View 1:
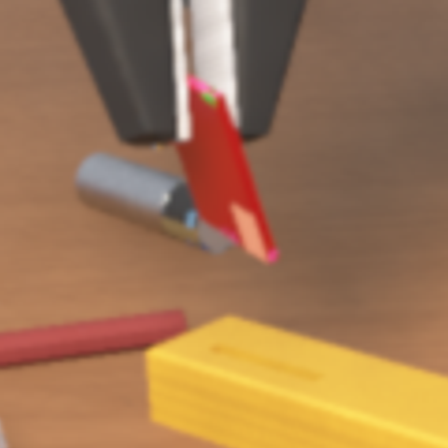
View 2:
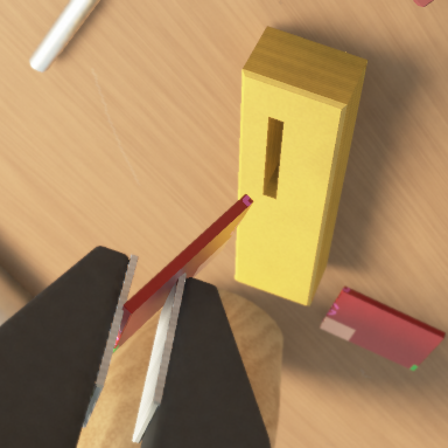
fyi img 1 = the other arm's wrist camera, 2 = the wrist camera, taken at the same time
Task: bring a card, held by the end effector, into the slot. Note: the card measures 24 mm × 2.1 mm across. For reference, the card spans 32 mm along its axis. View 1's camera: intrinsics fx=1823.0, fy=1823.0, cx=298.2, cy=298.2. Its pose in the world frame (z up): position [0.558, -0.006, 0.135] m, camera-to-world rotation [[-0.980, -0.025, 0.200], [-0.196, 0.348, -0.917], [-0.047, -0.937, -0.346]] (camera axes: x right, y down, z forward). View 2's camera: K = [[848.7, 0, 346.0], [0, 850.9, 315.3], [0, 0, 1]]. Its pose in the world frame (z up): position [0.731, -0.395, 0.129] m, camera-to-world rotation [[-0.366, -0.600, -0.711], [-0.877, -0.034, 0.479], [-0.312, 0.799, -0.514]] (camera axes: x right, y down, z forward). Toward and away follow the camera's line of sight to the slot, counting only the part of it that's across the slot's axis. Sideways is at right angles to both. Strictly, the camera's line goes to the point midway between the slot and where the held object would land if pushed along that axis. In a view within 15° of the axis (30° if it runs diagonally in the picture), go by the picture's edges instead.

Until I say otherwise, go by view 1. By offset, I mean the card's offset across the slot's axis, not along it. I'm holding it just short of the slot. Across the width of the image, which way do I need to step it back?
To the right.
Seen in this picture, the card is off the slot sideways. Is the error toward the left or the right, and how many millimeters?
Toward the left, 3.3 mm
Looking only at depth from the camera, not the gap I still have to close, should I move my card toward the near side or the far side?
Toward the near side.
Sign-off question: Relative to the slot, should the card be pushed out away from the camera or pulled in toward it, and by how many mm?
In toward the camera, 3.0 mm
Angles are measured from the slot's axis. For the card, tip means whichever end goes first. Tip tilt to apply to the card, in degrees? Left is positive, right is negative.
+13°
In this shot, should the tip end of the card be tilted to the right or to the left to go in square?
It should be tilted to the left.
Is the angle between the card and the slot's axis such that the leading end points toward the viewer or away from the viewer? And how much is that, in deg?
away, 12 deg
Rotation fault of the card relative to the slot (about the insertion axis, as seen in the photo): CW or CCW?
CW
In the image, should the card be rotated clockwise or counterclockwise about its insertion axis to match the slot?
counterclockwise
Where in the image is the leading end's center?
(239, 239)
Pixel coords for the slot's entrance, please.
(265, 362)
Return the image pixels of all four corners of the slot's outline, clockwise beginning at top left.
(207, 349), (220, 343), (326, 375), (313, 381)
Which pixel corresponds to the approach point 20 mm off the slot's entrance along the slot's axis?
(259, 254)
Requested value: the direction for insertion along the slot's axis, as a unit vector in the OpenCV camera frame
[0.05, 0.94, 0.35]
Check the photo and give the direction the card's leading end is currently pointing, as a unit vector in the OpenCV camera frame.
[0.26, 0.81, 0.53]
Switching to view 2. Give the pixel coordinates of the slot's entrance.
(272, 160)
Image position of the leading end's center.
(233, 223)
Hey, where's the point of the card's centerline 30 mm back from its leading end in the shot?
(124, 324)
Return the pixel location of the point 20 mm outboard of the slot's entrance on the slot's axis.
(237, 230)
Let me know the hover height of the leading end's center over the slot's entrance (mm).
21.9 mm
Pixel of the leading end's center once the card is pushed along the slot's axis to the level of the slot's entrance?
(273, 145)
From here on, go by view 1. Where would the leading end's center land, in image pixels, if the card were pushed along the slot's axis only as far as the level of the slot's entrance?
(246, 356)
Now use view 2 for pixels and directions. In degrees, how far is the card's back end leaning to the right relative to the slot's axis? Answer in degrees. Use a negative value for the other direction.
-17
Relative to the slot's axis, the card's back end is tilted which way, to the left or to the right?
left
